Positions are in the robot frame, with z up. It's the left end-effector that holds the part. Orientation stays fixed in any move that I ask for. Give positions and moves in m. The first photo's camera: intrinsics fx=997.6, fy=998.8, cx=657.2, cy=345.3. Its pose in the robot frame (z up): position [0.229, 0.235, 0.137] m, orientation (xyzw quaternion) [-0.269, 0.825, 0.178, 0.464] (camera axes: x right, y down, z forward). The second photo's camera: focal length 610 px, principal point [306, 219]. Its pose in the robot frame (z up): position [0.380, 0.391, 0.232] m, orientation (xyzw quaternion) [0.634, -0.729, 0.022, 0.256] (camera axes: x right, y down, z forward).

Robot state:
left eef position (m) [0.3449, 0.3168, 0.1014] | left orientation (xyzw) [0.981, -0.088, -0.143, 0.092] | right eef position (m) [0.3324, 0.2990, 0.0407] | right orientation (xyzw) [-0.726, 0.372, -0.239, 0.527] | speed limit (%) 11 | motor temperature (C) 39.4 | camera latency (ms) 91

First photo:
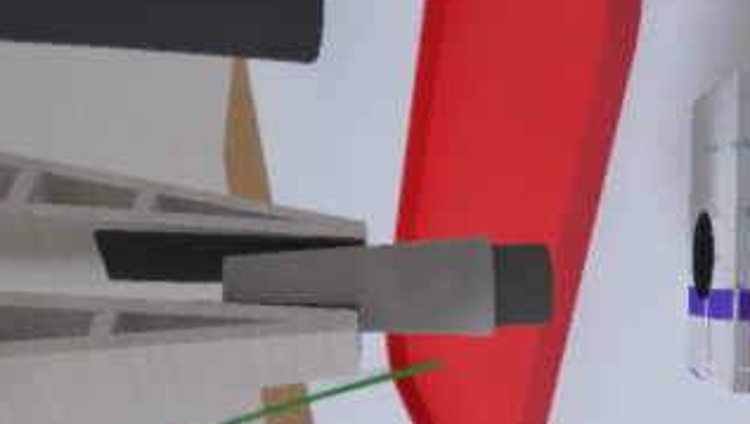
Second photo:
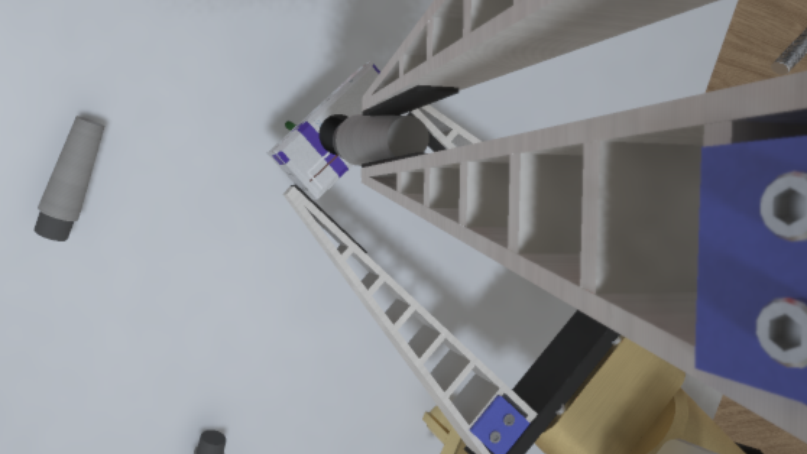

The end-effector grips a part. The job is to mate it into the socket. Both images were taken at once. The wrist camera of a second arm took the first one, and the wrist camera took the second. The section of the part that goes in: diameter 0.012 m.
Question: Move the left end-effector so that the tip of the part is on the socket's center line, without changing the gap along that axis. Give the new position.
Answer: [0.3481, 0.3136, 0.1010]
